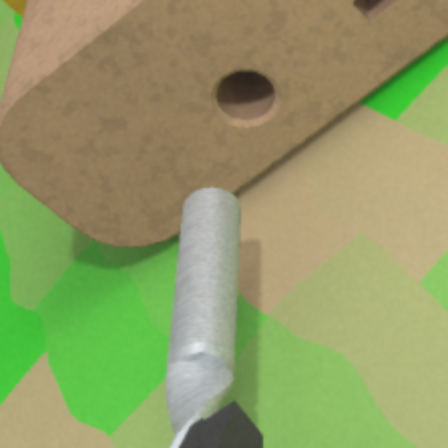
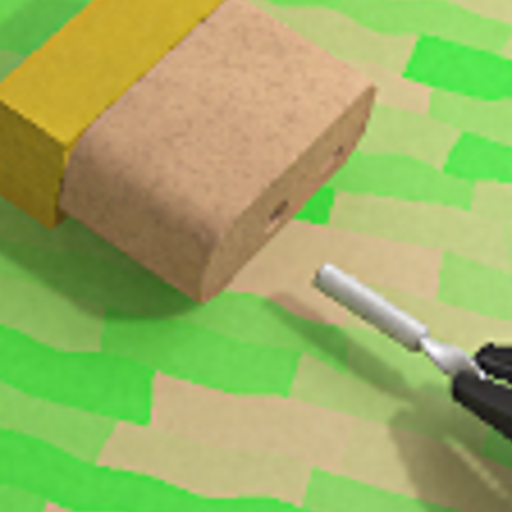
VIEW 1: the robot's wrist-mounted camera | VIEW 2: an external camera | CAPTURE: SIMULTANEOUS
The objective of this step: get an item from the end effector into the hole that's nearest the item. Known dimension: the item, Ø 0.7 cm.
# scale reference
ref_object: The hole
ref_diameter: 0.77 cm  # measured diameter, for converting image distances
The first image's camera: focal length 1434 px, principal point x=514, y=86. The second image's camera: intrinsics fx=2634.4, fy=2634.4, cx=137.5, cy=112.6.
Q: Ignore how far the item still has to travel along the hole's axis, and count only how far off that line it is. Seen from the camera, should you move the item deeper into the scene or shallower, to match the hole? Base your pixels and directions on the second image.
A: Deeper

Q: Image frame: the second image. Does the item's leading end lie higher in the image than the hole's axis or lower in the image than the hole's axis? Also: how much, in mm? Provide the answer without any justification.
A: 5.7 mm lower

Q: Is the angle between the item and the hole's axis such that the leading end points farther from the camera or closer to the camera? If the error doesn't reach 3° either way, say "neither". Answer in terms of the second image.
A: neither
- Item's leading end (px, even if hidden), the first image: x=212, y=207
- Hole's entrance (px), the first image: x=245, y=98
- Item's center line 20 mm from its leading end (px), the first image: x=204, y=312
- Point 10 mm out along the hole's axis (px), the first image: x=246, y=140
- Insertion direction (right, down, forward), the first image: [-0.16, -0.52, 0.84]
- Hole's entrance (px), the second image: x=276, y=215
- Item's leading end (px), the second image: x=320, y=273
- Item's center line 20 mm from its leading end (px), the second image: x=389, y=319
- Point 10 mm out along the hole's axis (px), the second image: x=310, y=238
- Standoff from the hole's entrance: 17.5 mm
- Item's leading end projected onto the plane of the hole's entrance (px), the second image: x=260, y=233
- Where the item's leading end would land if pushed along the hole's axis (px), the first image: x=214, y=130

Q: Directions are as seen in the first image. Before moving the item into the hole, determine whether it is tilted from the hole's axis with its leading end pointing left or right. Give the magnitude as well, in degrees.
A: 1° right
